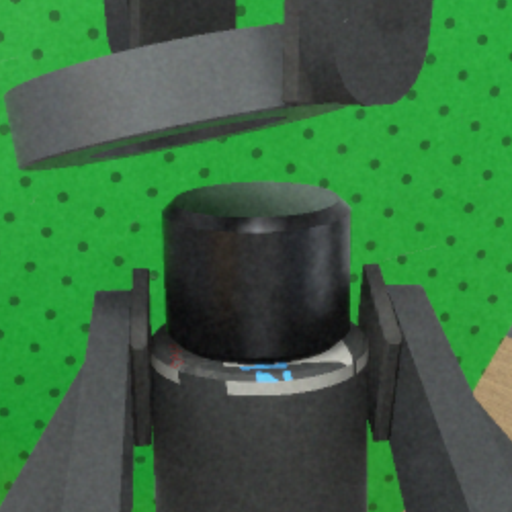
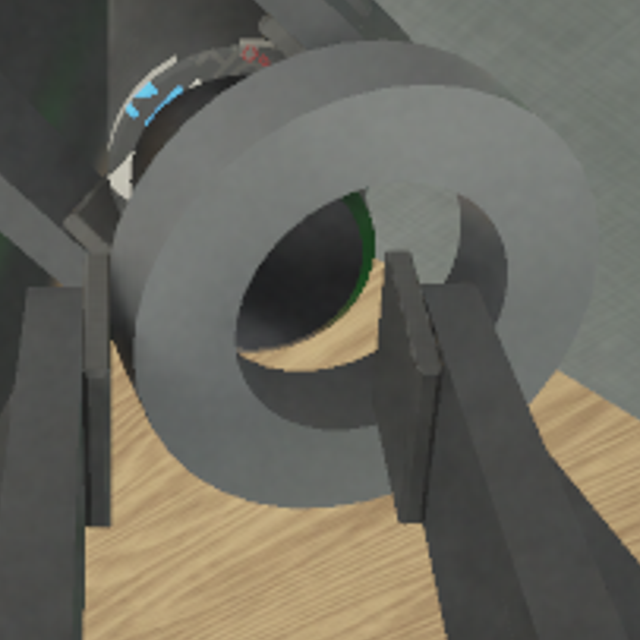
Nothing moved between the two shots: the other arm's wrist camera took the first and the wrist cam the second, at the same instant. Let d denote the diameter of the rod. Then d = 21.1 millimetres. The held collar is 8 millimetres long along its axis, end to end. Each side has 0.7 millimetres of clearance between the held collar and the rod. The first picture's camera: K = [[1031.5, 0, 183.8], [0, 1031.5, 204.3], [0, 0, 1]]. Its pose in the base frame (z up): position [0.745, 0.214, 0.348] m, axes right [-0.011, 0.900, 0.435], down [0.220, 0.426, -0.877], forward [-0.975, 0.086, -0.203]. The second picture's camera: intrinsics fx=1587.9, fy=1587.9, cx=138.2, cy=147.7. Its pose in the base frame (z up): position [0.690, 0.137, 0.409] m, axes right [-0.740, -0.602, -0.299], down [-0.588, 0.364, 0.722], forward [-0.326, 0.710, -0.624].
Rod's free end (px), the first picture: (255, 198)
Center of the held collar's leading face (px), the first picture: (188, 137)
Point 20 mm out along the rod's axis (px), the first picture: (252, 16)
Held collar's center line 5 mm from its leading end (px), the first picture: (179, 93)
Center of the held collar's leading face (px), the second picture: (333, 255)
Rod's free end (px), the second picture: (254, 260)
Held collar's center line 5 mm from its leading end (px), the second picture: (358, 289)
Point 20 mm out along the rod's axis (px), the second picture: (275, 403)
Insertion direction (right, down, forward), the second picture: [-0.01, -0.47, 0.88]
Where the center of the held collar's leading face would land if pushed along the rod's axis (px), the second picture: (323, 212)
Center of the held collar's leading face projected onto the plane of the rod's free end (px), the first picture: (190, 198)

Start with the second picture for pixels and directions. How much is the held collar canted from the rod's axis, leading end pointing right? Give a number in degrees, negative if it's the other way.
-15

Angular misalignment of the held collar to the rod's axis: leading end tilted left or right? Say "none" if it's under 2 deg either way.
Left

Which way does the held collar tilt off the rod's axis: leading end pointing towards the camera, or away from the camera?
Towards

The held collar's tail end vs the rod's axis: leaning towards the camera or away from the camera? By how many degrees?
4 deg away

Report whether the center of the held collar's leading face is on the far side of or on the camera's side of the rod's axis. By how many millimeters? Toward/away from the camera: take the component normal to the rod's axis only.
3.5 mm to the camera's side

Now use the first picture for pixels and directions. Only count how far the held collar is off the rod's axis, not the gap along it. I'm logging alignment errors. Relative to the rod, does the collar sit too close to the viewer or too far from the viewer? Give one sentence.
It sits too far from the viewer.

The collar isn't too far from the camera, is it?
Yes, it is.
